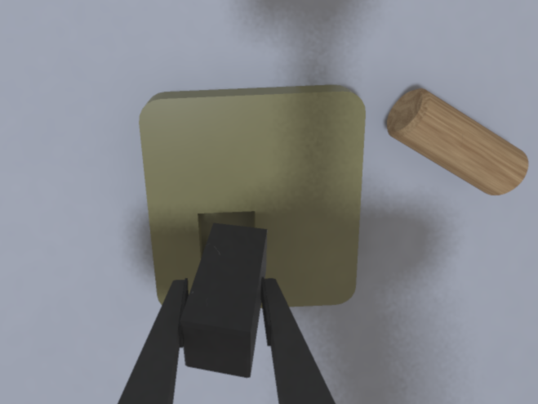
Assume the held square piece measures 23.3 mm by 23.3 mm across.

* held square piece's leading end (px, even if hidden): [240, 244]
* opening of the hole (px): [227, 237]
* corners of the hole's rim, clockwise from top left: [197, 213], [254, 211], [256, 260], [200, 263]
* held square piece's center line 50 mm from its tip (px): [215, 352]
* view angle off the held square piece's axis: 45 degrees
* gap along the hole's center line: 10.3 mm
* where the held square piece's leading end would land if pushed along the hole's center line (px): [239, 231]
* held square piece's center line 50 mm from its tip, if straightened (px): [247, 334]
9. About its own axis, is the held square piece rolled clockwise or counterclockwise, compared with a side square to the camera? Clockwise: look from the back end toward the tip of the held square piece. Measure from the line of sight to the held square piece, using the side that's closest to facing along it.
counterclockwise
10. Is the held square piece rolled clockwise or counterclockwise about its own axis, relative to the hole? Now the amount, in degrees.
clockwise, 2 degrees
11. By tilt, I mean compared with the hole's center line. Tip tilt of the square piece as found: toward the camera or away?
As found, the tip is tilted 10° toward the camera.
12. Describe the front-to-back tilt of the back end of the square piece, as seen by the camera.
Leaning away from the camera
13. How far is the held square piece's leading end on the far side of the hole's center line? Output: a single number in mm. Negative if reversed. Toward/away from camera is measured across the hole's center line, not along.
-2.6
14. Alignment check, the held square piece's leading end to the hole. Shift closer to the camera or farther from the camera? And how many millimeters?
farther, 2.6 mm
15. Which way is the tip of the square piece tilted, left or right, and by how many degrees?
Right, 13 degrees
